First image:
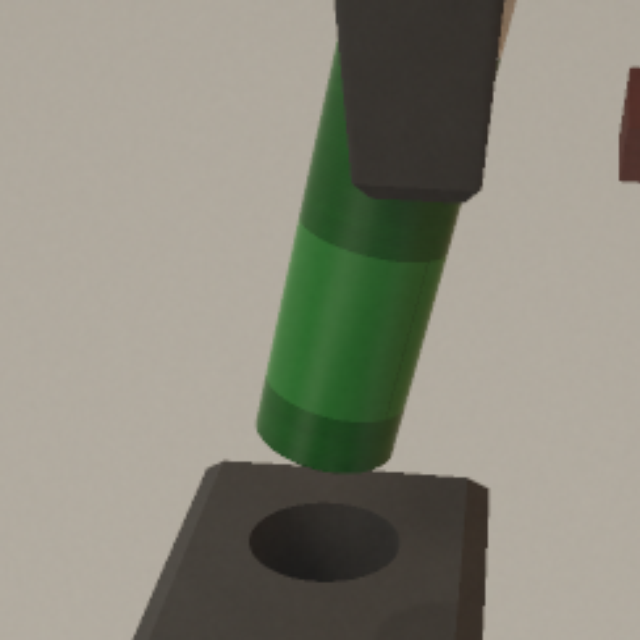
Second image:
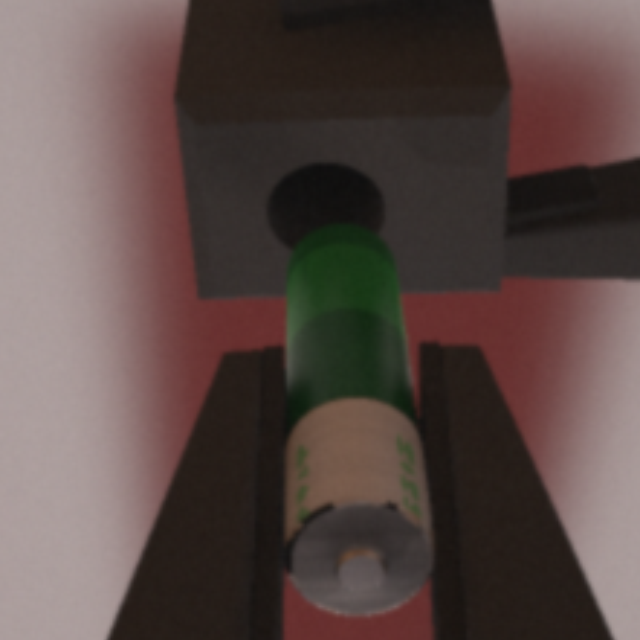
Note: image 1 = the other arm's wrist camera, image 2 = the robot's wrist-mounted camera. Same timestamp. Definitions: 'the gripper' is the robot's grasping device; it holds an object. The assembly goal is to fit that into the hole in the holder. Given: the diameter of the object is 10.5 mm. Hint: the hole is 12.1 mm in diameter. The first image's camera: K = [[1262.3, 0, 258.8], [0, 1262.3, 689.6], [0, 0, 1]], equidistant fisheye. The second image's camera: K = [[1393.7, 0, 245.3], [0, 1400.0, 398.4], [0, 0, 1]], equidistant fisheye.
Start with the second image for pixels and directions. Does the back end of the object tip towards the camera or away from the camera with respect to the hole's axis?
towards
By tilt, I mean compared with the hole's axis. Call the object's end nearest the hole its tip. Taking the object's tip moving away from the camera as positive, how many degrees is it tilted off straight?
12°
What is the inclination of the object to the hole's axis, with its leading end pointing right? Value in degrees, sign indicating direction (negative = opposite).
-1
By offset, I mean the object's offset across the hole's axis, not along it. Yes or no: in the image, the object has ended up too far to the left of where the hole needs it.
No
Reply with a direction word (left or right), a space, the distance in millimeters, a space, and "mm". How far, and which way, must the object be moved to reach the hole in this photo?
left 1.4 mm
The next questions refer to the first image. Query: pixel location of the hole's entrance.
[324, 540]
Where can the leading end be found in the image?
[323, 439]
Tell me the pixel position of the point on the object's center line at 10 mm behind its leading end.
[352, 320]
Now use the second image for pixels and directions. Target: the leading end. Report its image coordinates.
[341, 271]
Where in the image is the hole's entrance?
[326, 211]
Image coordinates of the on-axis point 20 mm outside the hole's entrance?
[327, 343]
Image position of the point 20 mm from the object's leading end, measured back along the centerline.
[349, 380]
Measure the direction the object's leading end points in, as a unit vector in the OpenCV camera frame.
[0.03, -0.53, 0.85]
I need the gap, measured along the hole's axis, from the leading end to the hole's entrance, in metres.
0.0098
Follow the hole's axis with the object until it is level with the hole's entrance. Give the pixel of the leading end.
[340, 211]
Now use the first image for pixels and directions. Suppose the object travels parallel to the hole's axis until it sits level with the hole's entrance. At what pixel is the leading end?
[322, 549]
